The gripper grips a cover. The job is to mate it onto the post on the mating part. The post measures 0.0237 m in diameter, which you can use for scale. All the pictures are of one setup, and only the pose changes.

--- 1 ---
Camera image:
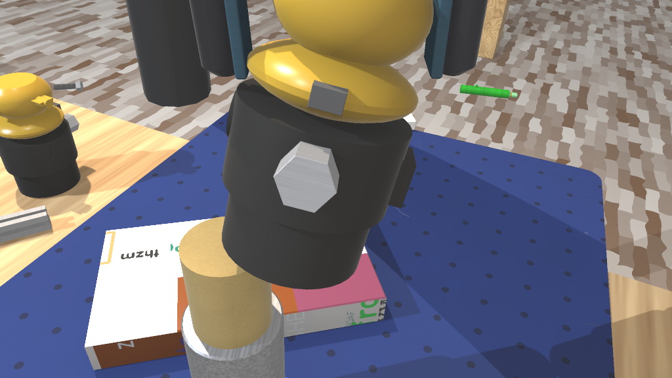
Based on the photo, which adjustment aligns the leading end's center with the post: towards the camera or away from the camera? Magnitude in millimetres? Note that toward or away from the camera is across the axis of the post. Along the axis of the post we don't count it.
away, 7.9 mm
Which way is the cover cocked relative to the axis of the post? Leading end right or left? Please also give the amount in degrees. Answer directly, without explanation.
left, 13°
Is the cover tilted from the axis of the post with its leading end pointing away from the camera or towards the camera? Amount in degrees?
towards, 8°

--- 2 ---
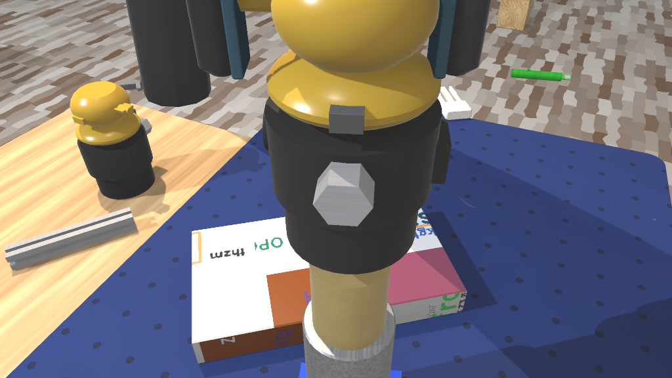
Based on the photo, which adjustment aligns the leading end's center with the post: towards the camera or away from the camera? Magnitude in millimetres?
0.0 mm
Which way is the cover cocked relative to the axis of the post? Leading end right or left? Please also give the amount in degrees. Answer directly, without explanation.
0°
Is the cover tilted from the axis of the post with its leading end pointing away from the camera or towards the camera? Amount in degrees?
0°

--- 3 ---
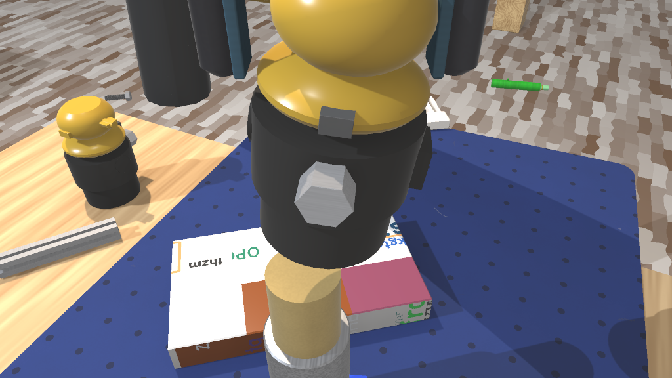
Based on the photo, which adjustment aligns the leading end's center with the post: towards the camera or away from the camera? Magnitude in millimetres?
away, 3.1 mm
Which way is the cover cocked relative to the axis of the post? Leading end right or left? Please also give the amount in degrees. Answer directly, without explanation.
left, 7°
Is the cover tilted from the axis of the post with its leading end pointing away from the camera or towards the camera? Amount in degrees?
away, 3°

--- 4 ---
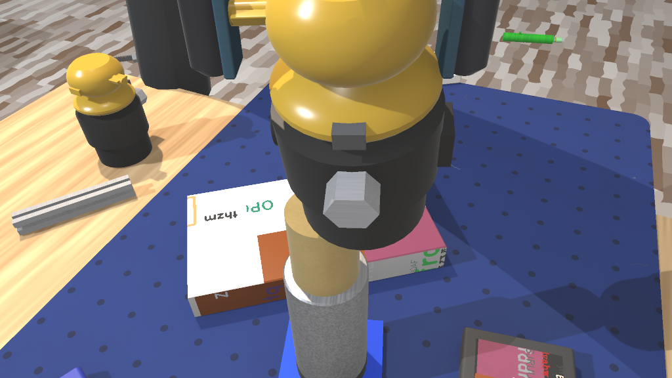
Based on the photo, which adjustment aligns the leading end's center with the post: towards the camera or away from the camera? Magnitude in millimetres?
away, 6.7 mm
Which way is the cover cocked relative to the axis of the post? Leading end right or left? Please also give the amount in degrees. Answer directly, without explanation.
right, 4°
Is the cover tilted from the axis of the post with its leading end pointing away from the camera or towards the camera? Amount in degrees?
away, 10°

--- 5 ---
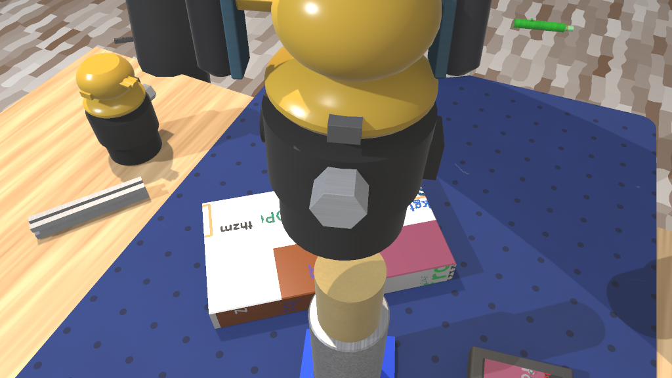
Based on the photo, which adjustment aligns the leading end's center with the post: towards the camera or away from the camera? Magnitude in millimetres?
towards, 0.7 mm
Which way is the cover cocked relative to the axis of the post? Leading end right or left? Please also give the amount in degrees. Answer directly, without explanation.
left, 2°
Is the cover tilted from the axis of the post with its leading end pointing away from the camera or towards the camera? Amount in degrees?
towards, 2°

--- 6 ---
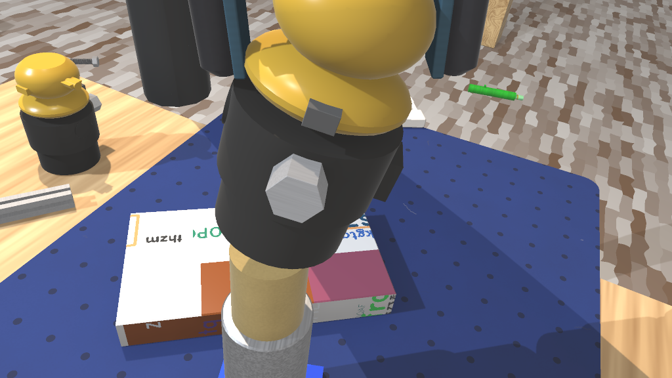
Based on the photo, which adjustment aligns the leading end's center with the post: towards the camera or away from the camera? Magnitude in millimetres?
away, 3.2 mm
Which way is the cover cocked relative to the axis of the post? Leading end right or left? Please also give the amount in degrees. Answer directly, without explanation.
left, 12°
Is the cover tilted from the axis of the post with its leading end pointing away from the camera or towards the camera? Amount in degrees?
away, 1°

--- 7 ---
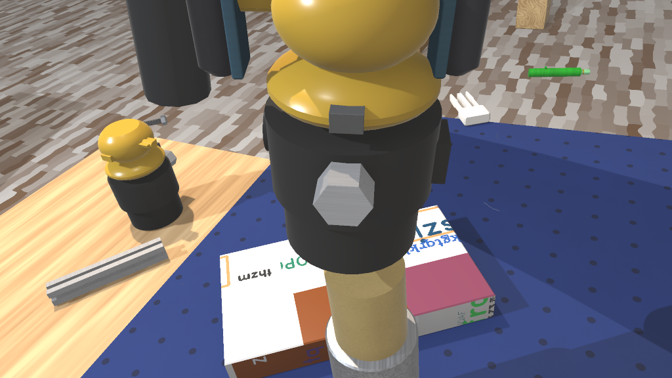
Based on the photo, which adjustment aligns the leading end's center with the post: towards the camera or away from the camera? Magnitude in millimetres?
towards, 0.2 mm
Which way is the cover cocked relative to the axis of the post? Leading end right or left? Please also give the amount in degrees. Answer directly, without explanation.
left, 6°
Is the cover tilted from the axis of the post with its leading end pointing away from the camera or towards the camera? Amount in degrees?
away, 2°

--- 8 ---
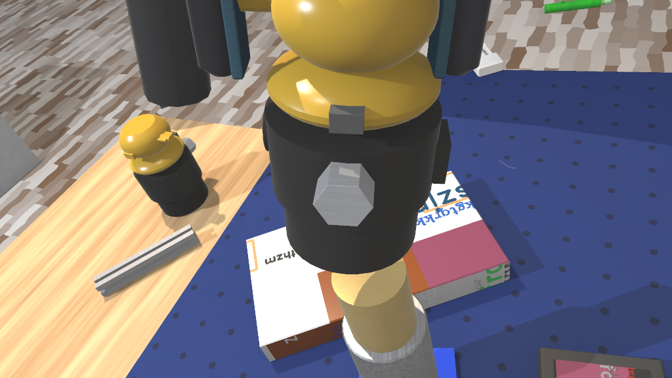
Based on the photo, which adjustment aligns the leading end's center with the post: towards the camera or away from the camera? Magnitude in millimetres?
away, 2.5 mm
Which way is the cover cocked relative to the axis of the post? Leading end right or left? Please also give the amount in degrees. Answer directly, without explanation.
left, 14°
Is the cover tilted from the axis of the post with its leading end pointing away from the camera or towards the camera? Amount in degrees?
towards, 3°
